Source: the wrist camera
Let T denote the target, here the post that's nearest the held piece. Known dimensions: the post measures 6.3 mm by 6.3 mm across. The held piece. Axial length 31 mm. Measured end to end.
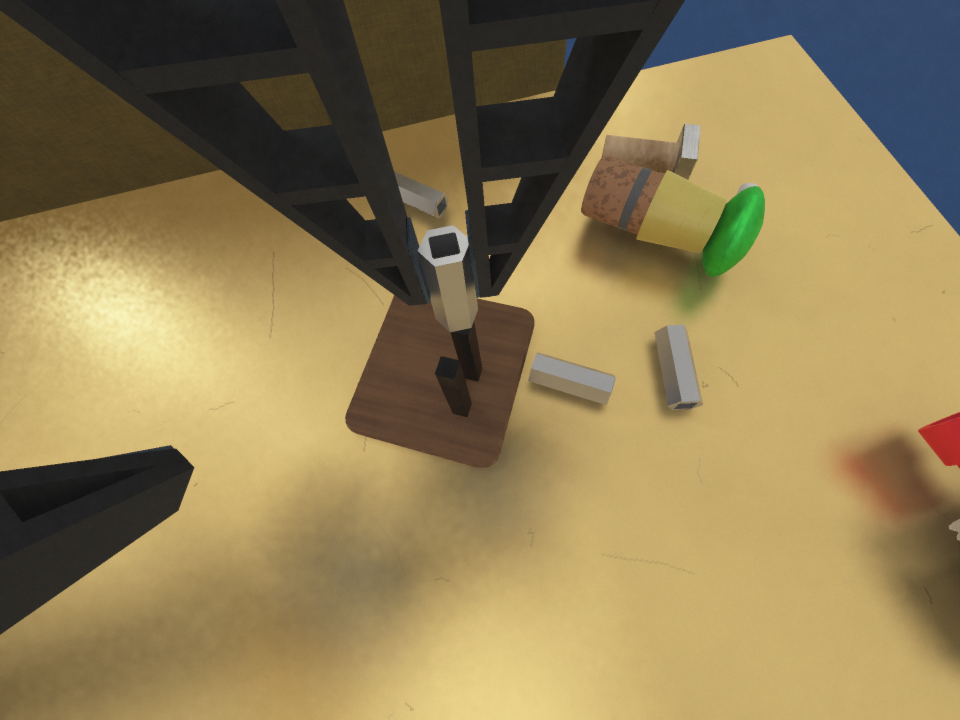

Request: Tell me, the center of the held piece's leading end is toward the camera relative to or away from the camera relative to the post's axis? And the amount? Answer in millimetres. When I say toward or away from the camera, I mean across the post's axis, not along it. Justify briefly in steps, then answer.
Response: Lower end at (457, 314), post at (461, 324)
Gap along the axis ≈ 9.3 mm
Pushed straight on, it lands at (460, 329)
Its miss has a component of 4.0 px toward the camera
Scale that way ≈ 2.8 px/mm
Offset = 4.0 / 2.8 = 1.4 mm
Final answer: 1.4 mm toward
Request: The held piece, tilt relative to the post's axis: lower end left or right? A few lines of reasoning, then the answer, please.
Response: Lower end at (457, 314)
30 mm back along its center line: (444, 248)
If it were straight, that would be at (442, 254)
The difference has a component of 3.7 px right
At about 4.21 px/mm, that's 3.7 / 4.21 = 0.9 mm
Its top leans asin(0.9 / 30) = 2° that way, so its lower end points left
Final answer: left
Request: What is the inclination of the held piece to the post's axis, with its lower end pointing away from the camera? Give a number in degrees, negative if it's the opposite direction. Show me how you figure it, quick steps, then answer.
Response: Lower end at (457, 314)
30 mm back along its center line: (444, 248)
If it were straight, that would be at (442, 254)
The difference has a component of 5.3 px away from the camera
At about 3.45 px/mm, that's 5.3 / 3.45 = 1.5 mm
Its top leans asin(1.5 / 30) = 3° that way, so its lower end points toward the camera
Final answer: -3
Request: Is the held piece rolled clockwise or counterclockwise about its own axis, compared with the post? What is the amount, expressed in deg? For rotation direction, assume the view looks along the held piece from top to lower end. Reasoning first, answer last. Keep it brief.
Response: Across its lower end, its midline runs from (437, 319) to (476, 310)
Matched to the post, that would run from (437, 310) to (476, 319)
So it's rolled about 29° counterclockwise
Final answer: 29° counterclockwise
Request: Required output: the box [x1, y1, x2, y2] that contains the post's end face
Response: [449, 313, 474, 335]
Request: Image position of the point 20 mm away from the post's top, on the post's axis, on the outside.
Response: (454, 291)
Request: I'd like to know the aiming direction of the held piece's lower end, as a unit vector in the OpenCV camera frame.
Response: [0.05, 0.44, 0.90]
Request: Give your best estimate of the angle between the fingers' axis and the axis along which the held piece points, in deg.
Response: 3
